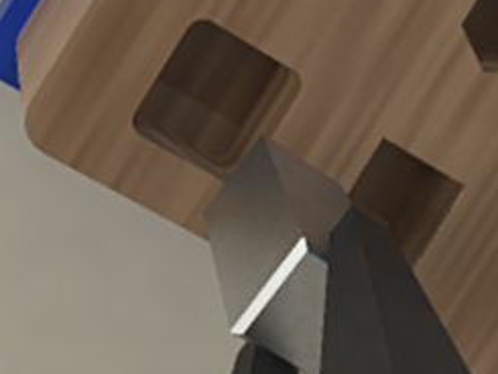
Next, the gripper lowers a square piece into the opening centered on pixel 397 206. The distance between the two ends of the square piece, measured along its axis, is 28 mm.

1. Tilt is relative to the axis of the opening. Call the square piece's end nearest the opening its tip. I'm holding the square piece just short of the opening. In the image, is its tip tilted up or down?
Up
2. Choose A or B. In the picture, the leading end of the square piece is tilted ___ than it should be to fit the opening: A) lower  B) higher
B
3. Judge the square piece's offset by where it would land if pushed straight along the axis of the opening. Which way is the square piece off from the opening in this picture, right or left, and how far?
Left, 16.0 mm
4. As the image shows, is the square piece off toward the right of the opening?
No
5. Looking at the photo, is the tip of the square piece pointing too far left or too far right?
It's pointing too far right.
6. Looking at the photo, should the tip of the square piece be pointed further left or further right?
It should be pointed further left.
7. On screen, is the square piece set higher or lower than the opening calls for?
higher
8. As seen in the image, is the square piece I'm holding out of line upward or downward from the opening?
upward
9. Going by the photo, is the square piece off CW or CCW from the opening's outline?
It's off 3° CW.
